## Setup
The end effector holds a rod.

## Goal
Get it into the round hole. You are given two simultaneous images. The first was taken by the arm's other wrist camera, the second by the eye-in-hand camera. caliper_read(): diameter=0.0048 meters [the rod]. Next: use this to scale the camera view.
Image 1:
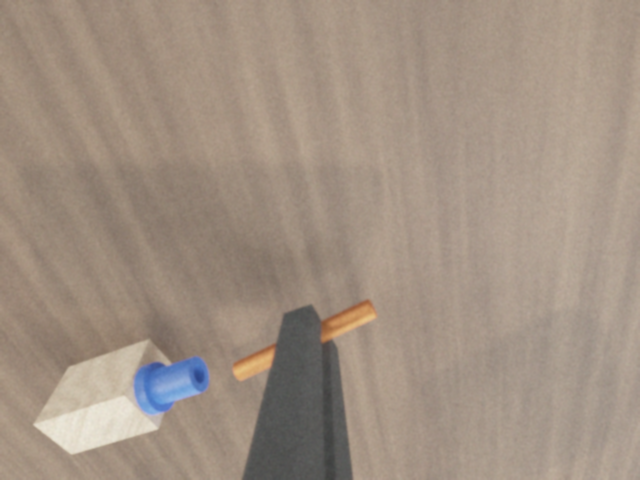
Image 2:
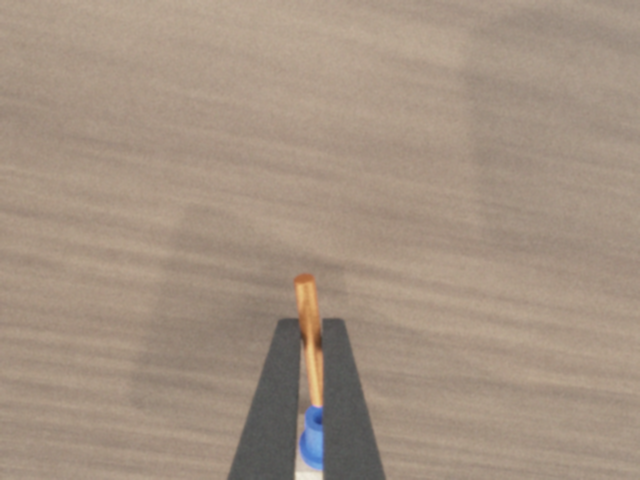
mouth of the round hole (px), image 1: (199, 374)
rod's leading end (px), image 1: (237, 371)
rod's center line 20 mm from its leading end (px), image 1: (307, 338)
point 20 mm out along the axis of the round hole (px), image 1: (267, 352)
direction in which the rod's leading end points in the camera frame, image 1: [-0.87, 0.45, 0.19]
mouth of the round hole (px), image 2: (321, 417)
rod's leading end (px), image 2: (320, 399)
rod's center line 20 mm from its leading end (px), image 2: (312, 339)
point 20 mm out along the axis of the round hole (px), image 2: (320, 368)
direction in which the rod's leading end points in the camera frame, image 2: [0.10, 0.88, 0.46]
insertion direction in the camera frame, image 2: [0.01, 0.84, 0.54]
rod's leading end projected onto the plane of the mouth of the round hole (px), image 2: (320, 428)
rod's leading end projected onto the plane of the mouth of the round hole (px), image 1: (195, 384)
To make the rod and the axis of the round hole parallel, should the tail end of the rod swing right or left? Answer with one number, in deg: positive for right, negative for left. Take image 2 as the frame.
+5
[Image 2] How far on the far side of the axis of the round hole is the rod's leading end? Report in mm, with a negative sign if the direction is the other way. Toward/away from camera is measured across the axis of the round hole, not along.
-3.5
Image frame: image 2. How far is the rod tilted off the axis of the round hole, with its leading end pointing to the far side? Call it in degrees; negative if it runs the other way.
-5
